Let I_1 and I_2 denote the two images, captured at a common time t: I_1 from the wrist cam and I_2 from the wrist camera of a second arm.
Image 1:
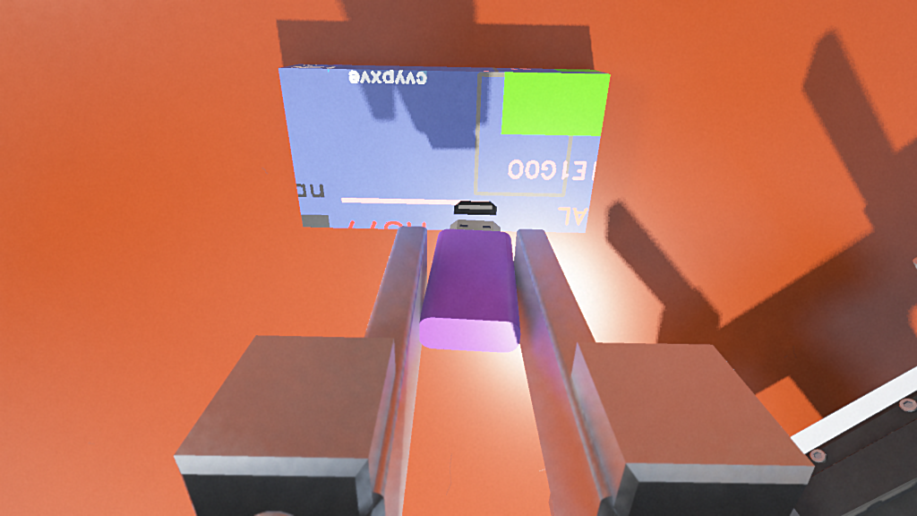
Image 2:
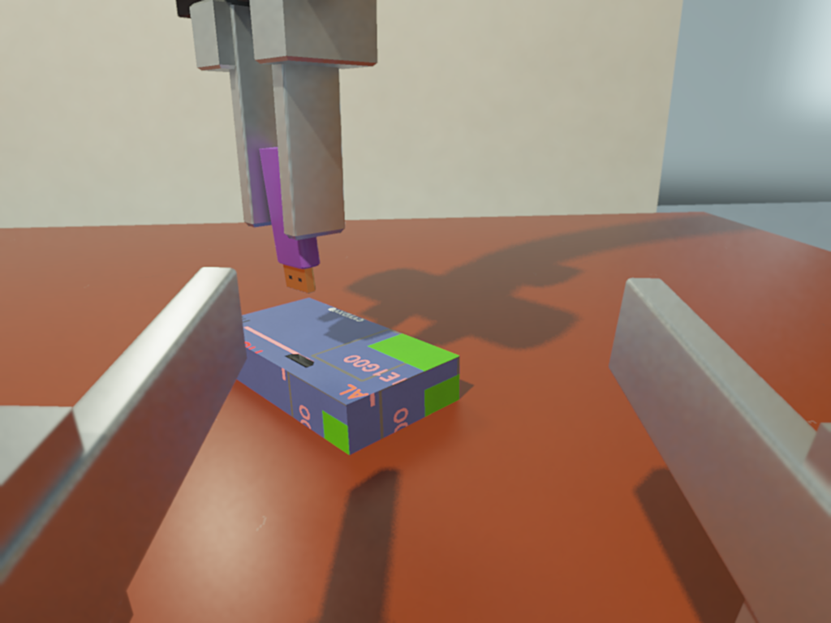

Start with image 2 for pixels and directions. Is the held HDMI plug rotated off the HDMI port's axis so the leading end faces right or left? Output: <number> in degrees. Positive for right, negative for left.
4
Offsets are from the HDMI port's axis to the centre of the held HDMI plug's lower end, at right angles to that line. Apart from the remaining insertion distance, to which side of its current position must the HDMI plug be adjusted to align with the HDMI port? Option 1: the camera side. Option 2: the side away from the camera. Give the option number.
1
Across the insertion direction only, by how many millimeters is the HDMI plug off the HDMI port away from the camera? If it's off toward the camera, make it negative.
+2.6 mm
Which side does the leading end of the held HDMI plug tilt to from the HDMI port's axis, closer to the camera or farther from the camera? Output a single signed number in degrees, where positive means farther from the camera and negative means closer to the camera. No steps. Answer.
-1
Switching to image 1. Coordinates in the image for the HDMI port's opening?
[475, 208]
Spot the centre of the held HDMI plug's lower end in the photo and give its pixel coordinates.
[475, 227]
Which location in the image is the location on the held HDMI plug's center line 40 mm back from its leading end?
[470, 312]
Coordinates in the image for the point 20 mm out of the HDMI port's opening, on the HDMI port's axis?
[476, 231]
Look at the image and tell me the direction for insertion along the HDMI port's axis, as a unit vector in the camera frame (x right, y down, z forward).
[0.01, -0.45, 0.89]
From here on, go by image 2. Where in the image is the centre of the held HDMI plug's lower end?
[302, 288]
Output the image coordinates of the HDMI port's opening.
[300, 359]
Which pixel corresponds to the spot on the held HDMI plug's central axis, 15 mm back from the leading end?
[296, 246]
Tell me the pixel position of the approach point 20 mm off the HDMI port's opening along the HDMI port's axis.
[295, 306]
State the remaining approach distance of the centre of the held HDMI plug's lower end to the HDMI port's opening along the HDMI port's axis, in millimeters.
25.4 mm
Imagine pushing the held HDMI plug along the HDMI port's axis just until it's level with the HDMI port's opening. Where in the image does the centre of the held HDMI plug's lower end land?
[308, 356]
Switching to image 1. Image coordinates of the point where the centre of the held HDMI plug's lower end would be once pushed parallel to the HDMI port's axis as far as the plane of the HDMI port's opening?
[473, 197]
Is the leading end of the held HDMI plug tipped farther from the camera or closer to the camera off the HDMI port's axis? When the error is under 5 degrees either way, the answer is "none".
none
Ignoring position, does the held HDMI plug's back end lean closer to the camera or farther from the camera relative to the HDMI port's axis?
Farther
